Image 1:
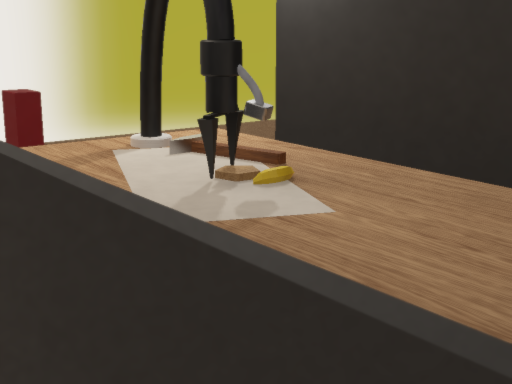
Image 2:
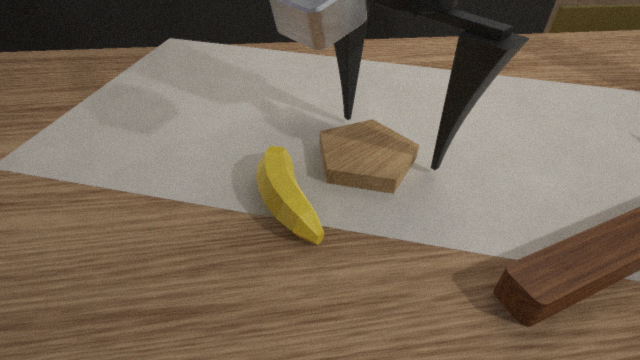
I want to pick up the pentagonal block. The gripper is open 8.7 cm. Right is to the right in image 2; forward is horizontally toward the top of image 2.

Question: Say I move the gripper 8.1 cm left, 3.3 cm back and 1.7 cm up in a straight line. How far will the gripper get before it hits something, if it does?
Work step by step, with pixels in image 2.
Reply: Path of the gripper's tip: [387, 141] to [283, 146]
Height above the table: 0.4 cm to 2.1 cm
After 2.4 cm, a finger hits the pentagonal block at [405, 165].
Answer: About 2.4 cm
